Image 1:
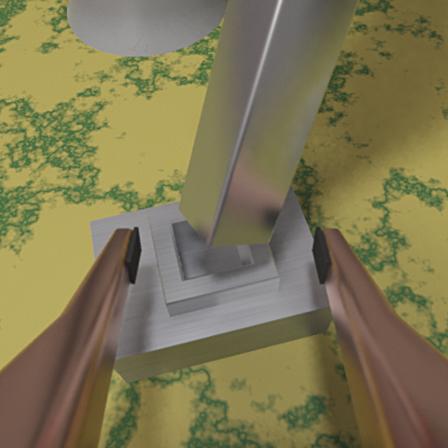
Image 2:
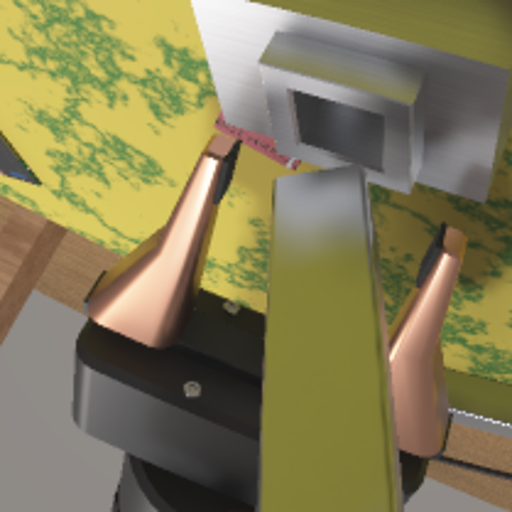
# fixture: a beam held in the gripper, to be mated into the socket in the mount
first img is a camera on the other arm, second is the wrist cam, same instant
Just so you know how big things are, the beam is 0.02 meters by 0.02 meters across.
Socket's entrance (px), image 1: (210,241)
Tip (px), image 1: (223,224)
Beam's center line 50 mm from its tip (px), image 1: (282,31)
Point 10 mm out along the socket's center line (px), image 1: (207,224)
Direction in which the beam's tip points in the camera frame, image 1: [-0.26, 0.82, 0.51]
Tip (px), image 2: (326,207)
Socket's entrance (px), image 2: (337,132)
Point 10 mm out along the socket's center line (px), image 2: (320,167)
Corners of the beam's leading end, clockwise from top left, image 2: (271,178), (363,163), (377,235), (290,249)
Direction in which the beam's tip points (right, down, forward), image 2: [0.02, -0.61, 0.79]
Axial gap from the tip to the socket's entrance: 0.0162 m
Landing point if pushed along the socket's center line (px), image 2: (353,150)
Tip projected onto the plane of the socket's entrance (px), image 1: (225,253)
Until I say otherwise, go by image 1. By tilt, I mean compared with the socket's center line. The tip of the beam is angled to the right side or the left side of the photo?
It is angled to the left side.
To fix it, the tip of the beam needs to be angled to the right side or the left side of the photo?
It needs to be angled to the right side.
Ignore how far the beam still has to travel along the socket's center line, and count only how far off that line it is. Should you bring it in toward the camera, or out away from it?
Out away from it
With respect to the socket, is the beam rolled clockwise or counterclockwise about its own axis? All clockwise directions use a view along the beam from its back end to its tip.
Counterclockwise
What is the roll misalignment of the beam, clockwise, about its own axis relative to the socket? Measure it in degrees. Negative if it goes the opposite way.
-11
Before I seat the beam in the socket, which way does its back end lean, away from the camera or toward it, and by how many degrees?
Away from the camera, by 28 degrees.
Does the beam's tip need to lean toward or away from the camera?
It needs to lean away from the camera.
